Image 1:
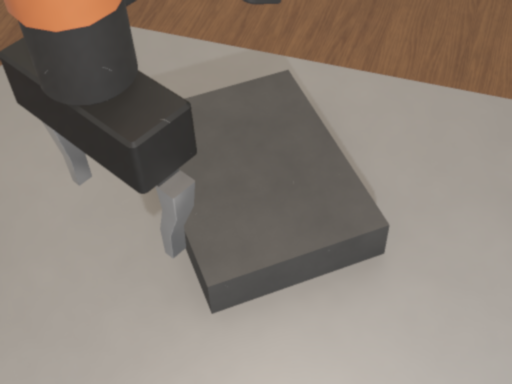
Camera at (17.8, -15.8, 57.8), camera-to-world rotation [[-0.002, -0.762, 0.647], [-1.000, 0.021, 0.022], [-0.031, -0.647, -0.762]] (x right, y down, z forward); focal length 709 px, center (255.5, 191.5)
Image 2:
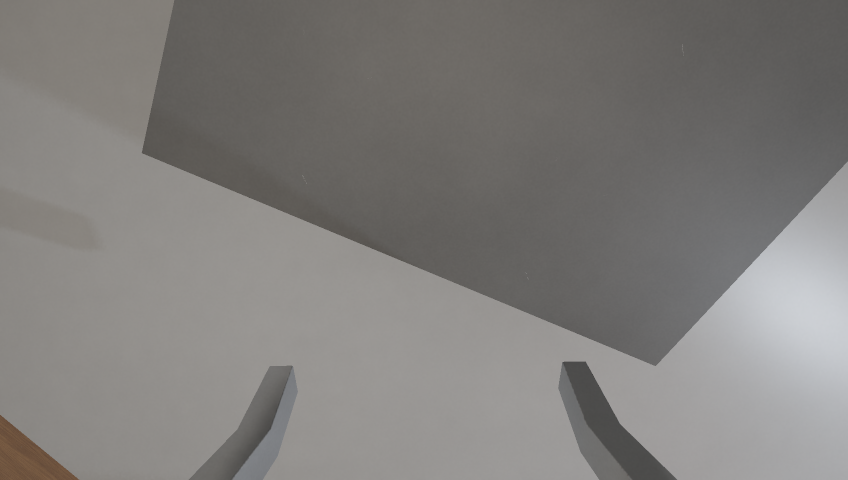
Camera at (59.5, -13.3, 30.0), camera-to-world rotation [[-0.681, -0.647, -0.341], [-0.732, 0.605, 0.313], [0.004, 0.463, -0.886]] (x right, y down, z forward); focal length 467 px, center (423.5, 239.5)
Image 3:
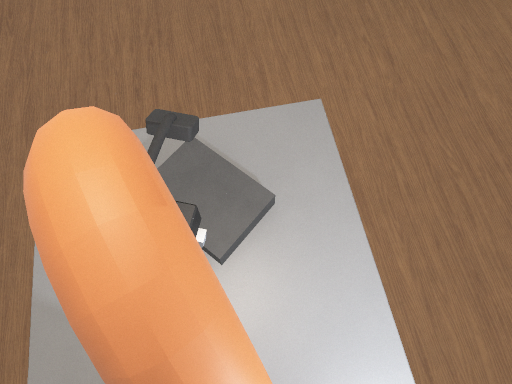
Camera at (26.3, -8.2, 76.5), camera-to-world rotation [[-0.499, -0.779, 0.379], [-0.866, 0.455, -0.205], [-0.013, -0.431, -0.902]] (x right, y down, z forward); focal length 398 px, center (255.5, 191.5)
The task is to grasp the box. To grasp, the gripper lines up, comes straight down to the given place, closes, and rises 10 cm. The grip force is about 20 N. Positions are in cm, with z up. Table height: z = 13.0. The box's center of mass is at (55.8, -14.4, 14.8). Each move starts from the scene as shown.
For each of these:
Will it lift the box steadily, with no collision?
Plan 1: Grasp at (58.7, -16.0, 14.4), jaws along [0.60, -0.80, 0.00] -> No.
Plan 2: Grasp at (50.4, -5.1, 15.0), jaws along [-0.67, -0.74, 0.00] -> No.
